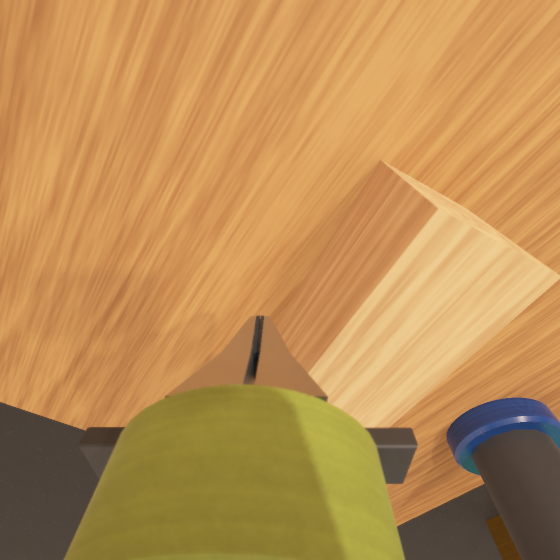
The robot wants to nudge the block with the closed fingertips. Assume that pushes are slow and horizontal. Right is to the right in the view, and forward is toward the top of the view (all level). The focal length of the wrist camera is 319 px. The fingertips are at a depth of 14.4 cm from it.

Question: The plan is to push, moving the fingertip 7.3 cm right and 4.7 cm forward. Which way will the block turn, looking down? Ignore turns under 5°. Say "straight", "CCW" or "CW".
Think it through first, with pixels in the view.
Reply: The push goes from (261, 329) to (455, 233).
In the view, it goes mostly right.
The center of mass is at (364, 318). Projected to the push's height, it's at (377, 354).
The push's line passes above the center of mass.
Pushing right, above the center of mass, turns it clockwise.
Answer: CW

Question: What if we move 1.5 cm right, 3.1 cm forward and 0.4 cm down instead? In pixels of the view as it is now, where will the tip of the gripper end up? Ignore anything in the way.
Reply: (295, 264)

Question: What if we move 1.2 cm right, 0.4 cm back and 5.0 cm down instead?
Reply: (287, 278)

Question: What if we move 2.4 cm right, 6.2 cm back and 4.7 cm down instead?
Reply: (303, 352)

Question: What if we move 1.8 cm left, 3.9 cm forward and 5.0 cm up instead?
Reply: (175, 343)

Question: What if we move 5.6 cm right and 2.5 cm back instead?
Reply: (376, 368)

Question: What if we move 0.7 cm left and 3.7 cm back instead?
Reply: (249, 384)
